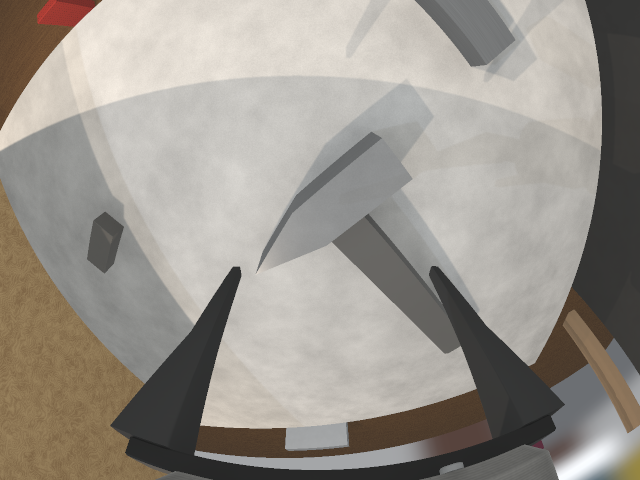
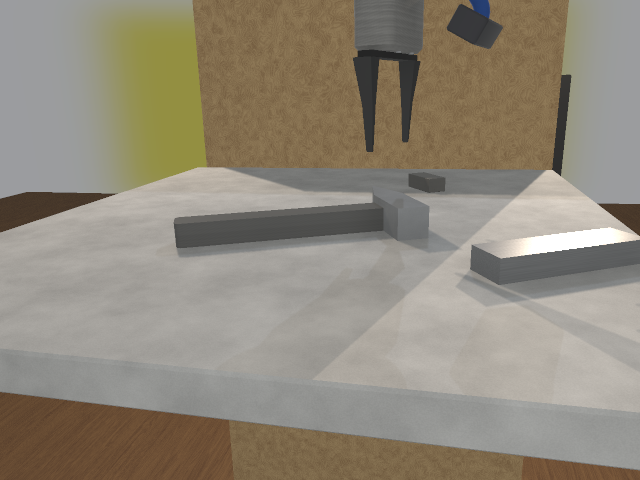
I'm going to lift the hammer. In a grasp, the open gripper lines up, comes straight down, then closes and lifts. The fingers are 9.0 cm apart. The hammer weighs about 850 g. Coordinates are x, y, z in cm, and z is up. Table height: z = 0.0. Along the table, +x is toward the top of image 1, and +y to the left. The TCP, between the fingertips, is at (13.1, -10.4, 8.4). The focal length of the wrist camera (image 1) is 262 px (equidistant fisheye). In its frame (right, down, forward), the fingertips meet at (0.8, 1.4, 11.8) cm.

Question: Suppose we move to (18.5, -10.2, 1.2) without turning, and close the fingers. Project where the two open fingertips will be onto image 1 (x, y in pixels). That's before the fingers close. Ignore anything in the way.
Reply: (257, 131) and (398, 134)

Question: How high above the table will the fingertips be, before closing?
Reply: 1.2 cm

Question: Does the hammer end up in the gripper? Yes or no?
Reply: No
